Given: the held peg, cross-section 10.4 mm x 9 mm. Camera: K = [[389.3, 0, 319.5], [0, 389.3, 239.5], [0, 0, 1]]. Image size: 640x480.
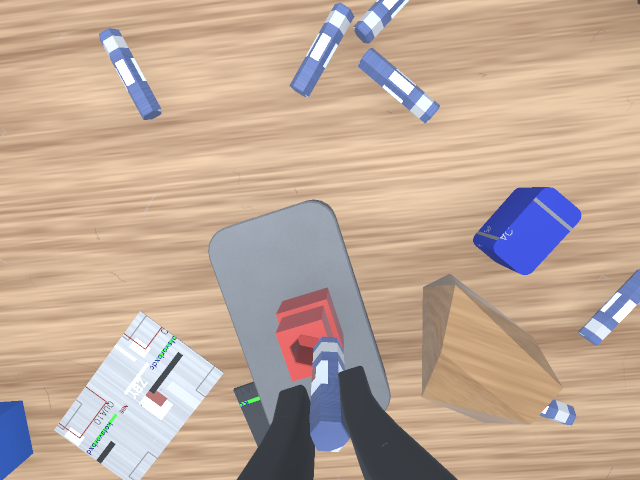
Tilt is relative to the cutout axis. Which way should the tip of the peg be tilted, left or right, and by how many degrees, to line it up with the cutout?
Right, 2.7 degrees
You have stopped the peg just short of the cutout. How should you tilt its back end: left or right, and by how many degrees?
Left, 2.7°
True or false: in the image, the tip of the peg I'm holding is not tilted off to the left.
False
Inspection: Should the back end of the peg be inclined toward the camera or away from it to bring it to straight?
The back end should be inclined 8.0° toward the camera.
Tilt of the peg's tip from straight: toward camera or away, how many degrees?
Toward, 8.0°
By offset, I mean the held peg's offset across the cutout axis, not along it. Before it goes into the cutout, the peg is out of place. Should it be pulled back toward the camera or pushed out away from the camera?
Pushed out
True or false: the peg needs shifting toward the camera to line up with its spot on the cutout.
False
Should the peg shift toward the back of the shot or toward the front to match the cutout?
Toward the back
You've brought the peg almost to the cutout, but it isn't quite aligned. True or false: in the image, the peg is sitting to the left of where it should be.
False
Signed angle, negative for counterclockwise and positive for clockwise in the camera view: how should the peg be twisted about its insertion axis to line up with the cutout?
8.0°
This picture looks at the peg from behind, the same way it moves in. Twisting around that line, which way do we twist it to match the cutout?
Clockwise.
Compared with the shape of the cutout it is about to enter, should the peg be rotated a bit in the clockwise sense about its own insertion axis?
Yes
